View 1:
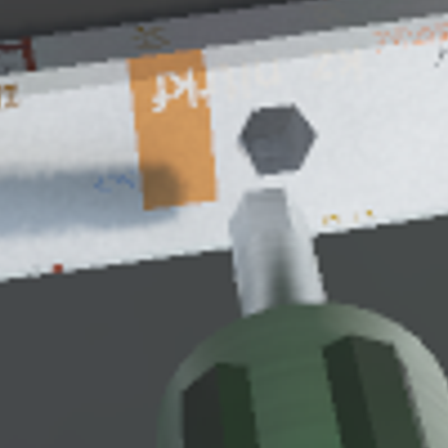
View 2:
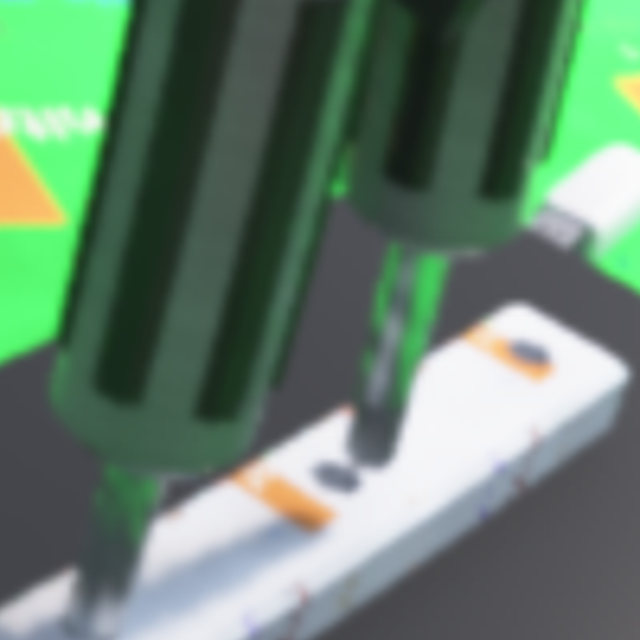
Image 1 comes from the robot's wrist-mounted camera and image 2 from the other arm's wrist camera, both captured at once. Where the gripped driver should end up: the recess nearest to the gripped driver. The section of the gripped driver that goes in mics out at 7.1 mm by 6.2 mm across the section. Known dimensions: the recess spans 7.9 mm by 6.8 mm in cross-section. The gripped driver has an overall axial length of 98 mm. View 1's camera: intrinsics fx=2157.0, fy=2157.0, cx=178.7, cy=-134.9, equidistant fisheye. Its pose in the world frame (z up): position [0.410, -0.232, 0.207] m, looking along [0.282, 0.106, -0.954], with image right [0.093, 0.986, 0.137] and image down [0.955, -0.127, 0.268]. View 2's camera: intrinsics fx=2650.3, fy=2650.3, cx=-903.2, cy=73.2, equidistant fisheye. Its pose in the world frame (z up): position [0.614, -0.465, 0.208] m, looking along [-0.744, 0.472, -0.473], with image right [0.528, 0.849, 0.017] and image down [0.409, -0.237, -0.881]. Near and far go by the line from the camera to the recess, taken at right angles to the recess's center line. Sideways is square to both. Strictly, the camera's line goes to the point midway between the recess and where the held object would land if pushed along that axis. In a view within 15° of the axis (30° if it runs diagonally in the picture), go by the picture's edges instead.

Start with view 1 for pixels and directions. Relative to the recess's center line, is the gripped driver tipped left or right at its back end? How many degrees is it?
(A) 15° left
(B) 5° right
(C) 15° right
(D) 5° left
D

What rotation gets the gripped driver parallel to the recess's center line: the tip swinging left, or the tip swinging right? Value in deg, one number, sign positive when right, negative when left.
-5

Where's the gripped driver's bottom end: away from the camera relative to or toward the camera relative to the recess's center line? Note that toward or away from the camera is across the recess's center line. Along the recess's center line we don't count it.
Away

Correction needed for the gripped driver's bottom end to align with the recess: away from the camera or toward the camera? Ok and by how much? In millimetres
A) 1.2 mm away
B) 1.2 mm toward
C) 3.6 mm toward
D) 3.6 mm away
C

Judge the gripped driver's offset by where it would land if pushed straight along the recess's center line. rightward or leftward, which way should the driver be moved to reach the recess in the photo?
rightward

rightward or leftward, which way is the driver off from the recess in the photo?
leftward
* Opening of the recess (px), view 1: [275, 140]
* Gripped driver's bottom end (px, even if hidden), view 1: [266, 217]
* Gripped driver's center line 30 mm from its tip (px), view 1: [296, 380]
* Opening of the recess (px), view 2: [336, 477]
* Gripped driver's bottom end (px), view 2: [368, 457]
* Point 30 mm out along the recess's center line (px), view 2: [399, 272]
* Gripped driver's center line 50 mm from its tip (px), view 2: [453, 105]
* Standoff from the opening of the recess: 6.7 mm
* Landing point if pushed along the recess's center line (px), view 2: [353, 501]
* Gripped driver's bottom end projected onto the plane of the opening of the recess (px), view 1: [254, 187]
